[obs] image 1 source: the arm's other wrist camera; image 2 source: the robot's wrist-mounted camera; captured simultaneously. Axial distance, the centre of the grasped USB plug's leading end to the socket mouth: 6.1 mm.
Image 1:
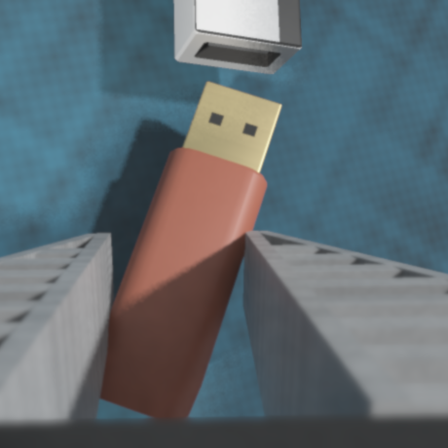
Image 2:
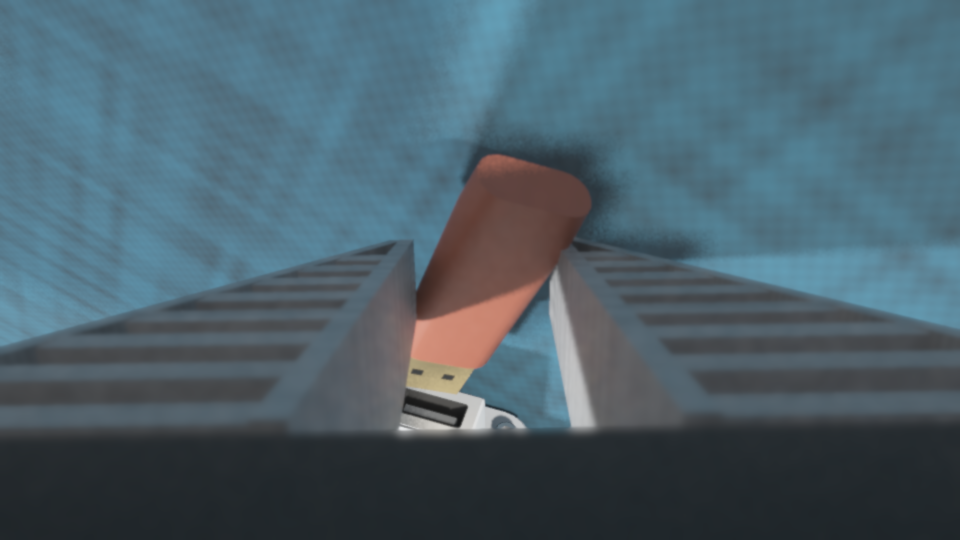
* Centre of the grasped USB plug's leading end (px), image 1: [242, 98]
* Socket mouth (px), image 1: [237, 55]
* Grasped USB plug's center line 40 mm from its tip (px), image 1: [156, 345]
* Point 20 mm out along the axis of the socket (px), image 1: [241, 182]
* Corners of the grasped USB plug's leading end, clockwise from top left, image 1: [206, 79], [282, 103], [277, 117], [205, 94]
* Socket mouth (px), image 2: [431, 407]
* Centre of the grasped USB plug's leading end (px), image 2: [424, 378]
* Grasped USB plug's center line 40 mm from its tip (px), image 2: [507, 234]
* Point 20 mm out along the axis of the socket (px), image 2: [422, 339]
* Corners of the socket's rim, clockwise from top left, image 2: [404, 387], [469, 405], [459, 429], [393, 410]
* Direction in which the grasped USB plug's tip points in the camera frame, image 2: [-0.33, 0.59, 0.73]
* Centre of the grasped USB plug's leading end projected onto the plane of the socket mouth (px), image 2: [427, 397]
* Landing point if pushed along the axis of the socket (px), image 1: [241, 61]
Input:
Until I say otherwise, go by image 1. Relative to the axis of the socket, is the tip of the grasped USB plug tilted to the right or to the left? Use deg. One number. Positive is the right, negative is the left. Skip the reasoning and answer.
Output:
+19
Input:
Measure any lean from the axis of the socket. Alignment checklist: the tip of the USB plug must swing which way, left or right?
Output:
left
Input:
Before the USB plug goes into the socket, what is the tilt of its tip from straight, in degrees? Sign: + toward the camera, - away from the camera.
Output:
-8°
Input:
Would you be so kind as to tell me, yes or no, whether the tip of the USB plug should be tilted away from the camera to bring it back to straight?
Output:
No
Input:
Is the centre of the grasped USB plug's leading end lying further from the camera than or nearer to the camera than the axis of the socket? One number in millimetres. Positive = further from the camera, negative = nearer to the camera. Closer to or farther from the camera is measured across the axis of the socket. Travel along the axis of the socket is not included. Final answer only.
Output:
+2.3
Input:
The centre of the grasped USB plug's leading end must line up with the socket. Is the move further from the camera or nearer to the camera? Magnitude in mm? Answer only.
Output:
Nearer, 2.3 mm
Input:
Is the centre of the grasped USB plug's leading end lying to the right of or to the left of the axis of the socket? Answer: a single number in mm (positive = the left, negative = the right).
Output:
-0.6
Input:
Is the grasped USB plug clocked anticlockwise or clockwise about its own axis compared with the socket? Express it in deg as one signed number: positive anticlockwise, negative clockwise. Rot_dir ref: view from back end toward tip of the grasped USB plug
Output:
+18
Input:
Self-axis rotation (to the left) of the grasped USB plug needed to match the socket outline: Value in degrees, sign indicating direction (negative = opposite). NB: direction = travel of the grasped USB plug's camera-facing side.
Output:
-18
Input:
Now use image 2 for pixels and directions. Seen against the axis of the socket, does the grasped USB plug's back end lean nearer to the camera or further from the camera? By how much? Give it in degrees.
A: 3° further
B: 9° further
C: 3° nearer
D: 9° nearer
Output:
D
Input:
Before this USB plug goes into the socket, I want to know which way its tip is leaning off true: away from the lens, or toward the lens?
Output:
Away from the lens
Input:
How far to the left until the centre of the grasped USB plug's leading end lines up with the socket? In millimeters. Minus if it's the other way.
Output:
-0.5
